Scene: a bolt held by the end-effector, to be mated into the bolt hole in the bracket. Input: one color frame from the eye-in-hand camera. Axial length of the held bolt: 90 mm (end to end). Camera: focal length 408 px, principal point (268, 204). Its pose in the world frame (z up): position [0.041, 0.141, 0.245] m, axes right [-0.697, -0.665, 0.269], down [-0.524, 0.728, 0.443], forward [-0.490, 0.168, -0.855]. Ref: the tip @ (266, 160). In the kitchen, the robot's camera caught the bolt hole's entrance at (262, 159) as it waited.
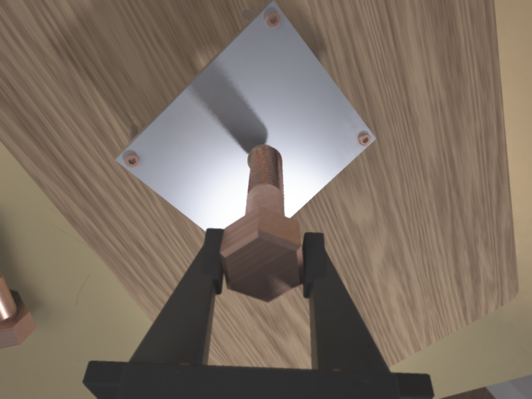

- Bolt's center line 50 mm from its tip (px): (265, 208)
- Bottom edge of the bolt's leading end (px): (266, 173)
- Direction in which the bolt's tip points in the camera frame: [0.01, -0.48, 0.88]
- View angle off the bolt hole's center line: 26°
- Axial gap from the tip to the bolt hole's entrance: 9 mm
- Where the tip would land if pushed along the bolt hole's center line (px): (262, 154)
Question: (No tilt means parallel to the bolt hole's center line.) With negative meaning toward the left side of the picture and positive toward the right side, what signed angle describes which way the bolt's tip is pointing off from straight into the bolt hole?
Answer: +16°
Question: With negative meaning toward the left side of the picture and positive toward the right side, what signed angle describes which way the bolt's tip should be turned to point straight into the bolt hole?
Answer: -16°
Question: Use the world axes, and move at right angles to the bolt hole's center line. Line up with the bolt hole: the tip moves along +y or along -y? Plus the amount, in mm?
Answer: +y, 2 mm
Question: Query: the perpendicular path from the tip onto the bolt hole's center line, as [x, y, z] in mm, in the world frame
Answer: [-2.1, 1.9, 0.0]
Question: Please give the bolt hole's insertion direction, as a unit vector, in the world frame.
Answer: [0.00, 0.00, -1.00]
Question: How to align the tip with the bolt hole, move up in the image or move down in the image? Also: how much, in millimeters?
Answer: Down, 3 mm
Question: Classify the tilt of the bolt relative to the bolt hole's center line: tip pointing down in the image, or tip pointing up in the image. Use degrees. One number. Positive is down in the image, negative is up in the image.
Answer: -1
